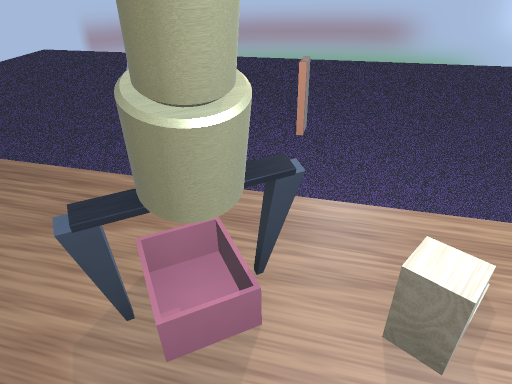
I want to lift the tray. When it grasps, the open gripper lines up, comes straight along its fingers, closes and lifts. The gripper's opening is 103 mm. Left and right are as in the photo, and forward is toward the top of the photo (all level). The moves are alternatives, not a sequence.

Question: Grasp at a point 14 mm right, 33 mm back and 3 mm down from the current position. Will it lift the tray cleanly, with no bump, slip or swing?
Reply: Yes

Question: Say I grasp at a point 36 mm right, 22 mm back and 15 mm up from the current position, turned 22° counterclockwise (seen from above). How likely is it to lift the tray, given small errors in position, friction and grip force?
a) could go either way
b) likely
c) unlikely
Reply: c

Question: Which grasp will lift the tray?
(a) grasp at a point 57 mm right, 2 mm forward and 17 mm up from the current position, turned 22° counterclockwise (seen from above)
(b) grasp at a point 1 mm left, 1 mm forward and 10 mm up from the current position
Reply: (b)

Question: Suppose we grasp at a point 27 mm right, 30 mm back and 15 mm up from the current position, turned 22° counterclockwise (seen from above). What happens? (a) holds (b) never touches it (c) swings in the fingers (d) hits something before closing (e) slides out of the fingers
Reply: e

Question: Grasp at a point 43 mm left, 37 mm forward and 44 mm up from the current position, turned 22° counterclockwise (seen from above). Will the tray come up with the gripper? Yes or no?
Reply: No

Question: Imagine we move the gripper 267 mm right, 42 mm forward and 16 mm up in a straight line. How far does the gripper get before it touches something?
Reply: About 15 mm

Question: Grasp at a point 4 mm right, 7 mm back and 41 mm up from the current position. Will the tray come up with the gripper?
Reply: No

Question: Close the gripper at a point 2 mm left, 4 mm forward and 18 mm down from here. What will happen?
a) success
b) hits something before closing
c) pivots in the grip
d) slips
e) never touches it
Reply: b

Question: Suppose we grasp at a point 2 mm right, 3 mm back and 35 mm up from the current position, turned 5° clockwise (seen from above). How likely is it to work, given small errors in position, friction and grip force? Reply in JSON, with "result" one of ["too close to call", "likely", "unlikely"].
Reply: {"result": "too close to call"}
